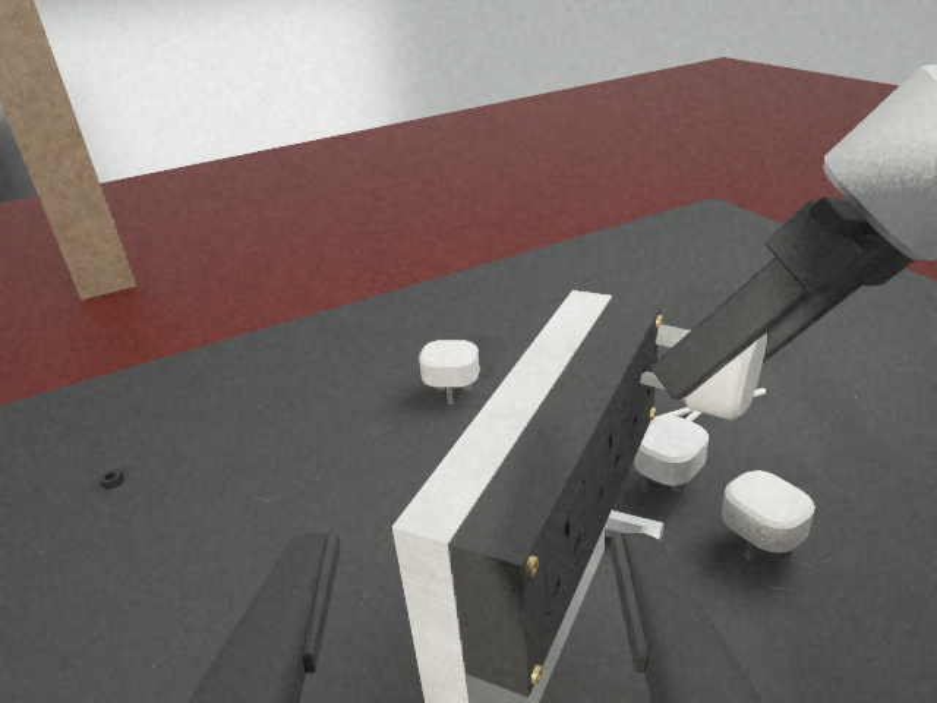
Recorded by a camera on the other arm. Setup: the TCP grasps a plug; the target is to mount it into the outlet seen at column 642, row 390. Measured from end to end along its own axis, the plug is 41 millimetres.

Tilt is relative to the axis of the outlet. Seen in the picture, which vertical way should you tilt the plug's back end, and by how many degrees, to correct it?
Up, 4°
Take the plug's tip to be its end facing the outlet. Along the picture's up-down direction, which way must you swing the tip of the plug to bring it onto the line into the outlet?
Downward
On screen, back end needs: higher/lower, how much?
Higher, 4°
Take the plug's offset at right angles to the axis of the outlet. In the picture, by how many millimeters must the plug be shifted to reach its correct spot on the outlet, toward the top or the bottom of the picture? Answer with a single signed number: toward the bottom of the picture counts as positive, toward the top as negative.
+17.6 mm
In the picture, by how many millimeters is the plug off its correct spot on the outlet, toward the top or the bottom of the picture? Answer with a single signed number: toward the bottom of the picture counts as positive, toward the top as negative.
-17.6 mm
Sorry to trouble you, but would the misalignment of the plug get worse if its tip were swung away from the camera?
Yes
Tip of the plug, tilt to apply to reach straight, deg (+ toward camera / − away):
4°
